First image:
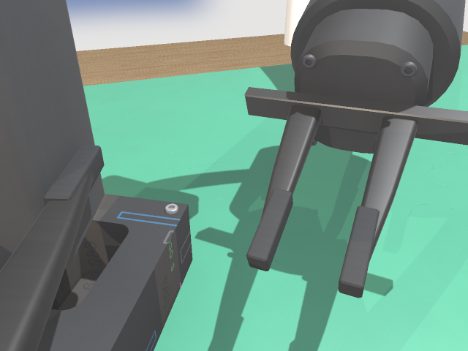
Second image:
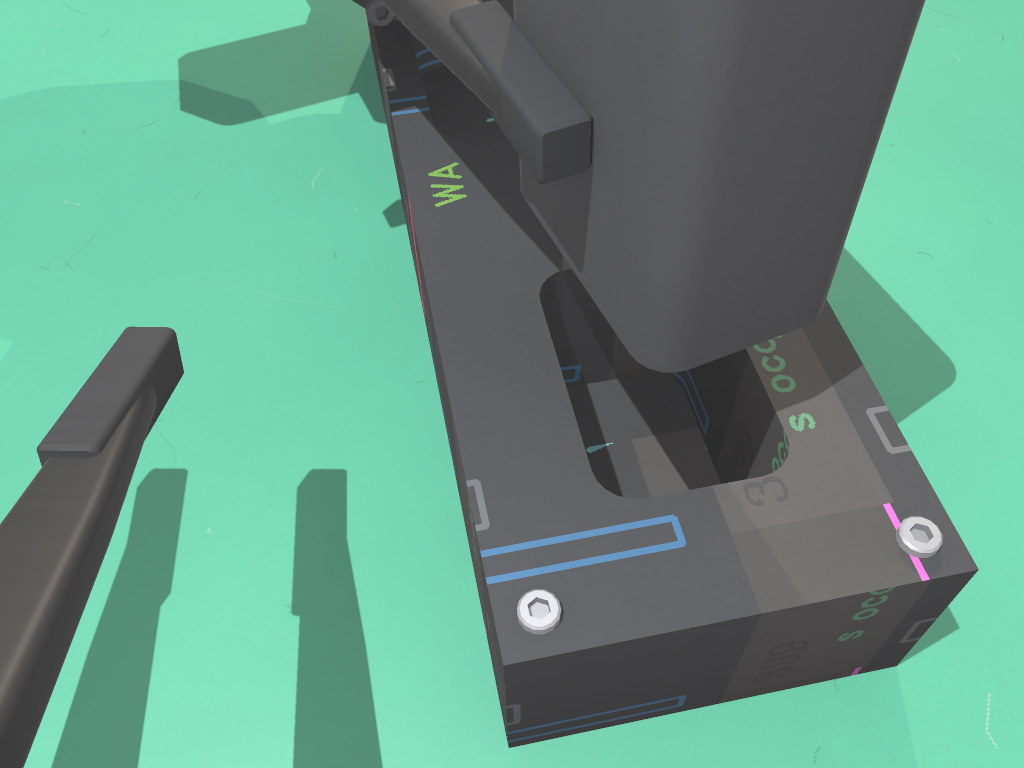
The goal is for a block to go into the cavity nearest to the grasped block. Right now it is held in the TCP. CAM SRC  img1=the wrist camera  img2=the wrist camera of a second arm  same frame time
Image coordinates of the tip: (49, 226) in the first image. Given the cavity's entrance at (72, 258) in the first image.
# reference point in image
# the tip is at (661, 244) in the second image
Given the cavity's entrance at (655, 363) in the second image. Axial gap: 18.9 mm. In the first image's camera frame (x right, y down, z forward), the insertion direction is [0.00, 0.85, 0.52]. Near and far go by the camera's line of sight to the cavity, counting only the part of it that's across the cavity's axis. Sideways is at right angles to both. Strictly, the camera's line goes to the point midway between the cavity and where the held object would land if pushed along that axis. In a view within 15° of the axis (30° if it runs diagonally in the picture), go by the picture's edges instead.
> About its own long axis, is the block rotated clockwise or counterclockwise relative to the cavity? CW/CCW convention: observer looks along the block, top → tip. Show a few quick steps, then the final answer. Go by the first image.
Across its tip, its midline runs from (11, 225) to (88, 226)
Matched to the cavity, that would run from (15, 220) to (84, 231)
So it's rolled about 12° counterclockwise
So: Counterclockwise
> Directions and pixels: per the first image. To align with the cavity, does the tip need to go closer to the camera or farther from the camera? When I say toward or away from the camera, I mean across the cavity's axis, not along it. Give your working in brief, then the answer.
The first image: tip at (49, 226), cavity at (72, 258)
The second image: tip at (661, 244), cavity at (655, 363)
Let g be the gap along the axis, d the offset away from the first image's camera, and s the offset to the right in the first image
s ≈ -3.8 mm
In the first image it looks 12.1 mm out along the axis: 0.77 g + 0.64 d + 0.01 s = 12.1
In the second image it looks -1.9 mm across the axis (right is positive): 0.92 d - 0.4 s = -1.9
Solving: g = 18.9 mm, d = -3.7 mm
So: Farther
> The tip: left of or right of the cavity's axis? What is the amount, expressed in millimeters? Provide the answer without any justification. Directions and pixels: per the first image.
Left, 3.8 mm
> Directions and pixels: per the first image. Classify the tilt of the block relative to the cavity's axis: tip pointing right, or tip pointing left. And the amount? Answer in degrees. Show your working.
Tip at (49, 226)
50 mm back along its center line: (3, 75)
If it were straight, that would be at (1, 74)
The difference has a component of 1.1 px right
At about 4.37 px/mm, that's 1.1 / 4.37 = 0.3 mm
Its top leans asin(0.3 / 50) = 0° that way
So: 0°
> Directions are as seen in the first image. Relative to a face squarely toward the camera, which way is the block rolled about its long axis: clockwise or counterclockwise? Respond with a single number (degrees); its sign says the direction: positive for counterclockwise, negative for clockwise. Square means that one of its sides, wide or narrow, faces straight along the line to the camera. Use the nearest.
-31
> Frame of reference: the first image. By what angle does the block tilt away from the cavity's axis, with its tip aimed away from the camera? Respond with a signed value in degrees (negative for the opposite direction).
+1
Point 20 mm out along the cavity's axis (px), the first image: (59, 213)
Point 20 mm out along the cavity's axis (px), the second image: (672, 266)
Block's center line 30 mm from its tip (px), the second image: (686, 39)
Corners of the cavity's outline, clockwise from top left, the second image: (532, 274), (699, 248), (802, 468), (602, 506)
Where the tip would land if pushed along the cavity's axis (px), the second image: (647, 336)
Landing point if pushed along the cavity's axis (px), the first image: (63, 268)
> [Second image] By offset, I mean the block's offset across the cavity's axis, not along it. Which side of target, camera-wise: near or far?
Far.
